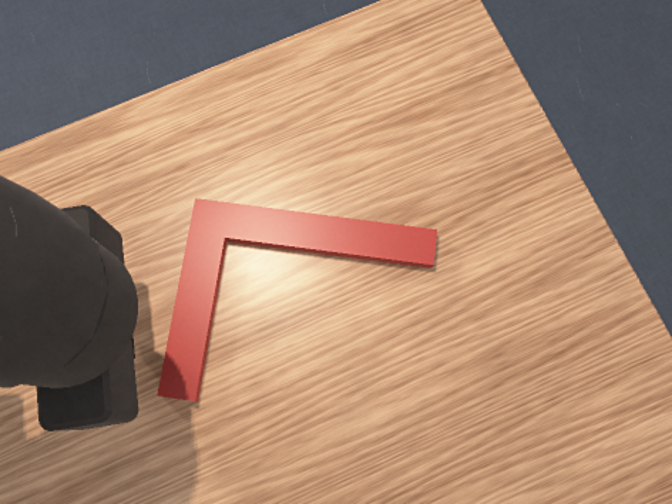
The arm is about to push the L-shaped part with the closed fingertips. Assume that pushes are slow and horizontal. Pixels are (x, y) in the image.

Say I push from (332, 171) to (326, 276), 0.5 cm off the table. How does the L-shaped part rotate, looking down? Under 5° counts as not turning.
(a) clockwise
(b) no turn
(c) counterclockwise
a

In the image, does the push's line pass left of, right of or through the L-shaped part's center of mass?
Right of it

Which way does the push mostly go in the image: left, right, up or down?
down
